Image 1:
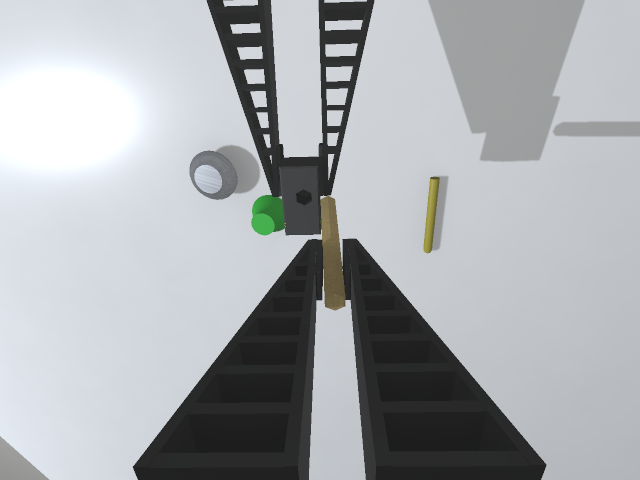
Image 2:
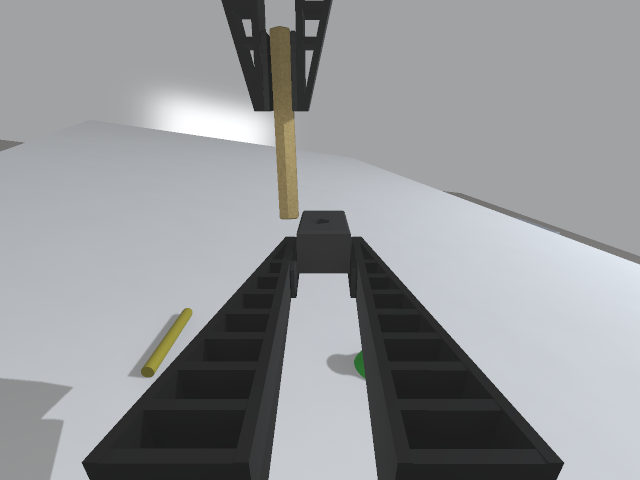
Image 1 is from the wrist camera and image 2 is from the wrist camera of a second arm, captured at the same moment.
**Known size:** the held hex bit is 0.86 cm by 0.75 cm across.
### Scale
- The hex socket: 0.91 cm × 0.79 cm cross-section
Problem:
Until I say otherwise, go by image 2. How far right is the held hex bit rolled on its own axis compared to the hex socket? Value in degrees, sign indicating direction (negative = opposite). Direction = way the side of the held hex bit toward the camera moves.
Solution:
0
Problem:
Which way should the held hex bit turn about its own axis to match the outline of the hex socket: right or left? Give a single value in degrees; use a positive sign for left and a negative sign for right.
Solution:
0
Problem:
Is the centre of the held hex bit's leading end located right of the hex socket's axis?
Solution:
No
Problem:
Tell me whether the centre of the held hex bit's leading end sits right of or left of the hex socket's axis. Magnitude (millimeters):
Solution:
Left, 12.0 mm
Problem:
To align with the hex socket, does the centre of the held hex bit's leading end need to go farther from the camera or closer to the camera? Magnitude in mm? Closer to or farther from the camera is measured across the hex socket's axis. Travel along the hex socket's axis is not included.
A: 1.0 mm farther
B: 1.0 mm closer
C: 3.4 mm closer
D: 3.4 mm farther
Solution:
C
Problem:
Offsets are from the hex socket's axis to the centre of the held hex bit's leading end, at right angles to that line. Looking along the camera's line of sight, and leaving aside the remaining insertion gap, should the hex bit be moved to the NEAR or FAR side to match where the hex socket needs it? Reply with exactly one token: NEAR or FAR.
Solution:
NEAR
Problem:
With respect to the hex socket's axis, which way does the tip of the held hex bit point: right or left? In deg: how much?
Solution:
Right, 2°
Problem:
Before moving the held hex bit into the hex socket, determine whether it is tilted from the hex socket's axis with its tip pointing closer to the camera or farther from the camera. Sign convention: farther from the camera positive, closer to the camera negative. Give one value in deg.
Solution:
-6
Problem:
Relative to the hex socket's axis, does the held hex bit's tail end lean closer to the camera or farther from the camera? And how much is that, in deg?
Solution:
Farther, 6°
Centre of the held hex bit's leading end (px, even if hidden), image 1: (327, 202)
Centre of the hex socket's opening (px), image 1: (304, 197)
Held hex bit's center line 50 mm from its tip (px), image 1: (332, 265)
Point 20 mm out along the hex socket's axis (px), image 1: (301, 214)
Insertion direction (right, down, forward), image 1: [0.01, -0.50, 0.86]
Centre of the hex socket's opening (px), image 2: (319, 221)
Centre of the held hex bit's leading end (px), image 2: (289, 218)
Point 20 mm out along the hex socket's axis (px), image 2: (319, 170)
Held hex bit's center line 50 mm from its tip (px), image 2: (283, 89)
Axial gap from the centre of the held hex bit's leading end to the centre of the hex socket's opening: 0.5 mm
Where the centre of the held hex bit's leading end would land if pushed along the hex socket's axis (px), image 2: (289, 219)
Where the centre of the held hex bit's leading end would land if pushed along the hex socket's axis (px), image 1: (327, 201)
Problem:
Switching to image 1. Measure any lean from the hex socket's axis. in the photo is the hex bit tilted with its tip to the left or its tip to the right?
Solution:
left
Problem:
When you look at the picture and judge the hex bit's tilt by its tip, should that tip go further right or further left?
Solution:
The tip should go further right.
